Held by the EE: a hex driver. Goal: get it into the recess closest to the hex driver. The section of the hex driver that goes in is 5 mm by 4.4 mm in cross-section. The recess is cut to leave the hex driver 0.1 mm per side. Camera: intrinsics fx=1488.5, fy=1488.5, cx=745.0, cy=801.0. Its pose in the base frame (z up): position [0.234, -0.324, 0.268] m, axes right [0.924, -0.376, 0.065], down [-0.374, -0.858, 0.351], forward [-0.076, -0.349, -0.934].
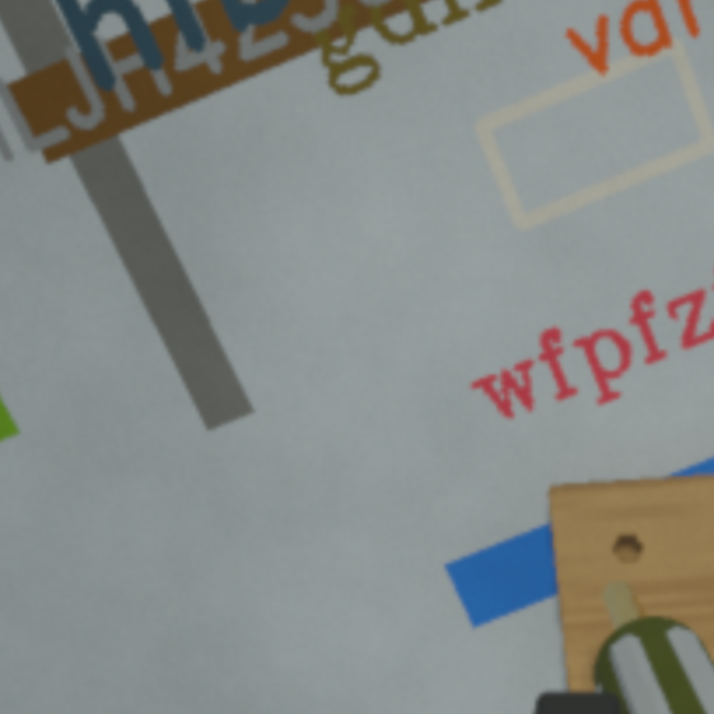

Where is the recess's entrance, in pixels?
[627, 548]

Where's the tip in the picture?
[618, 594]

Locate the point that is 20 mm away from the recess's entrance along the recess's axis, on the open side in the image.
[626, 572]

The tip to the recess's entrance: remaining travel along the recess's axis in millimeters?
Unclear when looking along the axis: probably 27 to 55 mm. A look from the side would help.

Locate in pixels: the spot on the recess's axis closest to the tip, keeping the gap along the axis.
[625, 593]

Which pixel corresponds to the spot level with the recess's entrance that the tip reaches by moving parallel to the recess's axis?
[621, 549]

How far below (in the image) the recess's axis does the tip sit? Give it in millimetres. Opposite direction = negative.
0.1

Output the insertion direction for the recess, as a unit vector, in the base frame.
[0.00, 0.00, -1.00]

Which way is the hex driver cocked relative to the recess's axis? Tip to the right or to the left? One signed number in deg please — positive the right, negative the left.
-7

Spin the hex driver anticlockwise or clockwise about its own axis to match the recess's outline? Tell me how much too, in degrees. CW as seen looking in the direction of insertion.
Unclear from this view: somewhere between 2 deg clockwise and 27 deg anticlockwise. A closer look or another angle would help.

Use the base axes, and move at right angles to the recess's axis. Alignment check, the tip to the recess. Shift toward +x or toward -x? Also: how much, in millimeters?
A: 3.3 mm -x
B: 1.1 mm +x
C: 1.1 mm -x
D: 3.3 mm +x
B

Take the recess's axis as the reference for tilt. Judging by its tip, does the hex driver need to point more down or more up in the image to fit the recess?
down

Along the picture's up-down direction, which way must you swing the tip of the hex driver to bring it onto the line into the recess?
Downward

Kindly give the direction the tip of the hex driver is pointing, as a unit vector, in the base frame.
[-0.10, 0.09, -0.99]
